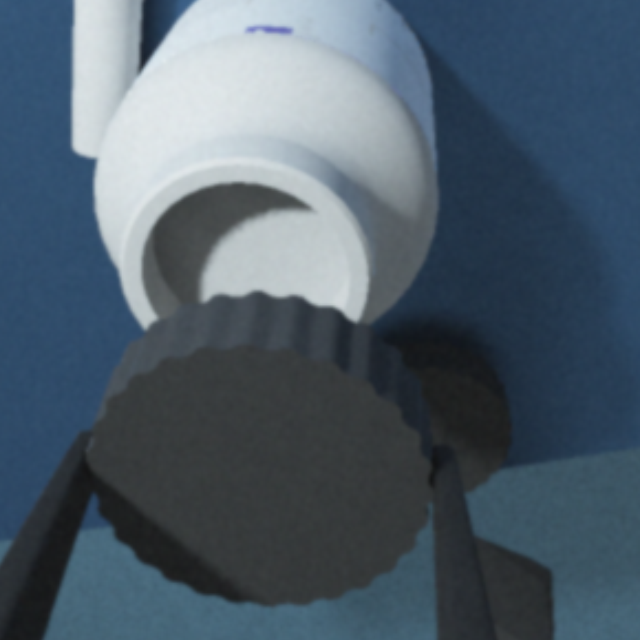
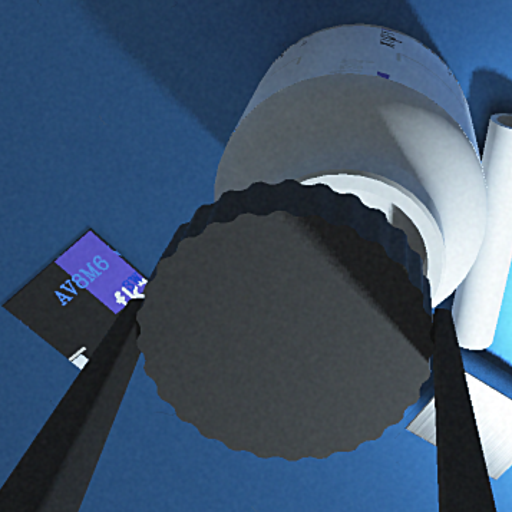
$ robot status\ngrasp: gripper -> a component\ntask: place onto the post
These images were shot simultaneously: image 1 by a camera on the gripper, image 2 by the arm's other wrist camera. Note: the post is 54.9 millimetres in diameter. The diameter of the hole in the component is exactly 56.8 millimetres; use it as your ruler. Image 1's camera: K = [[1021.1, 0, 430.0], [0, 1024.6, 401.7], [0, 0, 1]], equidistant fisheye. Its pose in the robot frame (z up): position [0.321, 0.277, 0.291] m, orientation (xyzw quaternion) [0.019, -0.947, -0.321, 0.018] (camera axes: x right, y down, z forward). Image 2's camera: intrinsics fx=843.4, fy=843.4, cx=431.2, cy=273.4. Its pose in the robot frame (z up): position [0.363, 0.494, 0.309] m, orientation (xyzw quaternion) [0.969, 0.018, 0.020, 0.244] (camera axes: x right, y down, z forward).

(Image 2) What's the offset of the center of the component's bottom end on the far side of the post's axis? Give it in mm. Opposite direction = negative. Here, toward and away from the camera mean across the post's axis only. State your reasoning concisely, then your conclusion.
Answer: Image 2: leading end at [295, 307], post at [345, 265]
Image 1: leading end at [266, 432], post at [244, 278]
Let g be the gap along the axis, d the offset away from image 2's camera, and s the offset to the right in image 2
s ≈ -10.2 mm
In image 2 it looks 10.7 mm out along the axis: 0.47 g + 0.88 d + 0.04 s = 10.7
In image 1 it looks 26.5 mm out along the axis: 0.52 g - 0.85 d + 0.09 s = 26.5
Solving: g = 39.2 mm, d = -8.3 mm
Final answer: -8.3
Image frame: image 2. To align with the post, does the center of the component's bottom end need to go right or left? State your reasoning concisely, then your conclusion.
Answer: Leading end at [295, 307], post at [345, 265]
Gap along the axis ≈ 39.1 mm
Pushed straight on, it lands at [311, 232]
Its miss has a component of 38.4 px left
Scale that way ≈ 3.77 px/mm
Offset = 38.4 / 3.77 = 10.2 mm
Final answer: Right
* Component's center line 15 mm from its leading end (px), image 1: [258, 487]
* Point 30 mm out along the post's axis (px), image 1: [223, 359]
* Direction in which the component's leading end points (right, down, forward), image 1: [-0.02, -0.61, 0.79]
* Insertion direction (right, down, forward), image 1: [-0.02, -0.61, 0.79]
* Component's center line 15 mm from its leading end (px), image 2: [287, 343]
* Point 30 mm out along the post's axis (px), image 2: [337, 323]
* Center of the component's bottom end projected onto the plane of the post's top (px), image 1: [286, 317]
